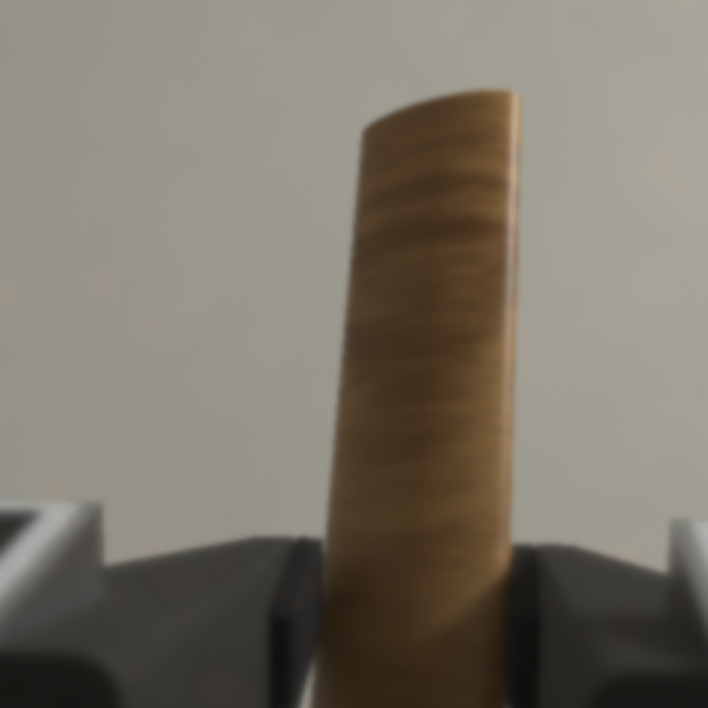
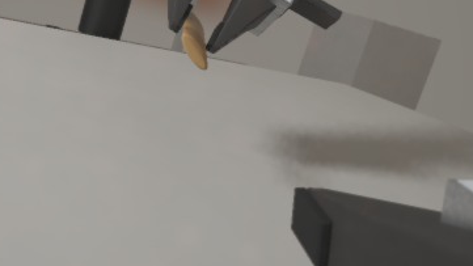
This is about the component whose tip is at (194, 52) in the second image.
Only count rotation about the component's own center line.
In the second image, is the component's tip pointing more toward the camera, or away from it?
toward
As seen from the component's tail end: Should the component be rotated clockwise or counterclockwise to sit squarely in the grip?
clockwise
